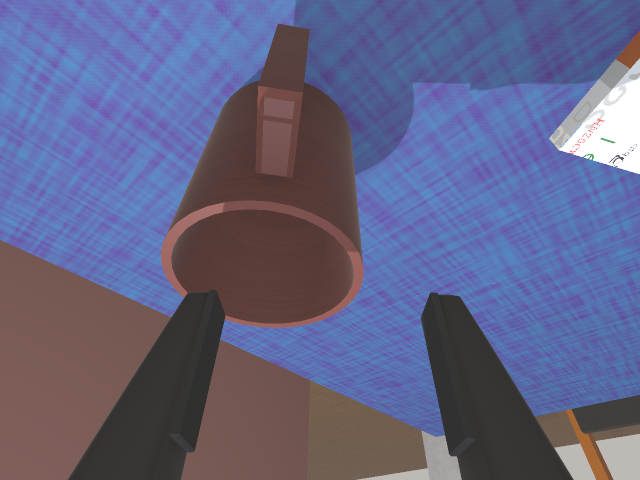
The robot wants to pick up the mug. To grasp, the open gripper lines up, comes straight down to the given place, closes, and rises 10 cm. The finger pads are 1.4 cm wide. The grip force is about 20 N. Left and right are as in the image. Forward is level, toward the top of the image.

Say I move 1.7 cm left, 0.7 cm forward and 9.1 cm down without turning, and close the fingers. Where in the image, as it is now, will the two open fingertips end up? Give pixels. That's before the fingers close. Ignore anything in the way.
(221, 128) and (352, 128)

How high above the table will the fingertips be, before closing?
1.8 cm

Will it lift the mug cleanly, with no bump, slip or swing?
No.
